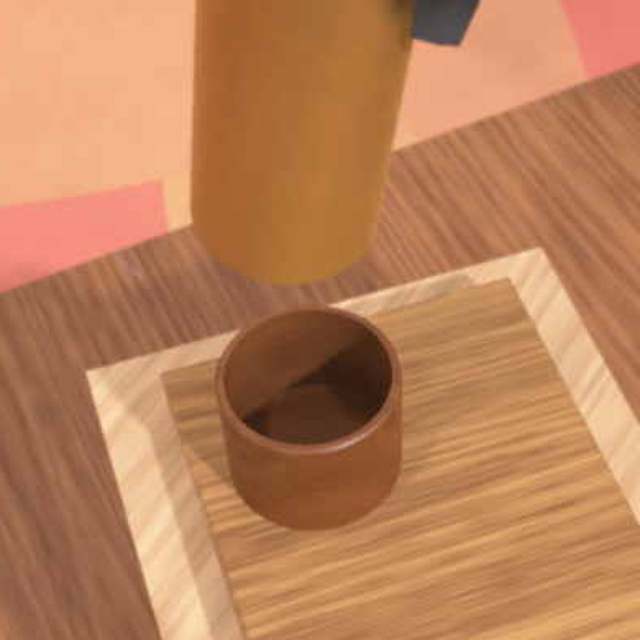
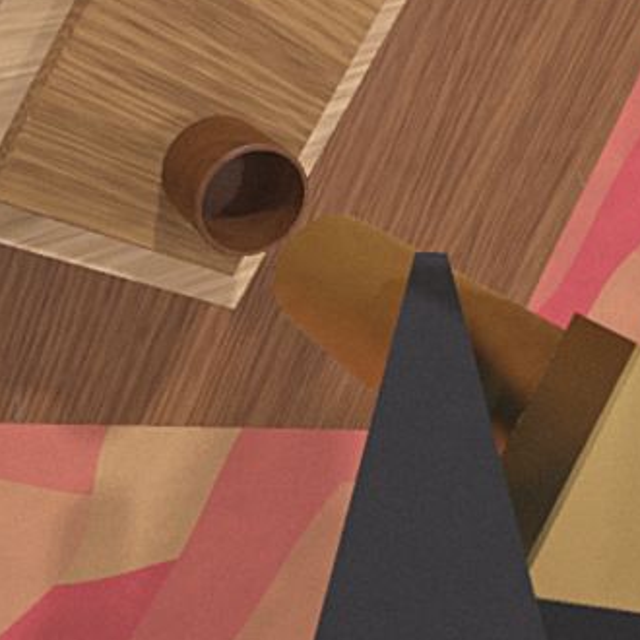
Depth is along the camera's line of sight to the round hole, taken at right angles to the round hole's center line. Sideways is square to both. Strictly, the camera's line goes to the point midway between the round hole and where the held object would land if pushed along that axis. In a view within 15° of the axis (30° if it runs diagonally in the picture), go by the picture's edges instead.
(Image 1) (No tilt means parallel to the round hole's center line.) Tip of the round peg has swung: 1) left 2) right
1
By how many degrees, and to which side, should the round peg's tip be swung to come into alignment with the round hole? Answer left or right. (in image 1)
8 degrees, right
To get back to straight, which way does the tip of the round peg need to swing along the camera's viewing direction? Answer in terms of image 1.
Toward the camera
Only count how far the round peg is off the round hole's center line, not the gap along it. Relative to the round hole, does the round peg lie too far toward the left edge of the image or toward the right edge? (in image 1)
It lies too far toward the left edge.
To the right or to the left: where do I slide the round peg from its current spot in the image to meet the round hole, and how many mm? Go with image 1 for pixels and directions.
To the right, 0.9 mm
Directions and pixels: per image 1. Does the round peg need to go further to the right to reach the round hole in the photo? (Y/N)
Y
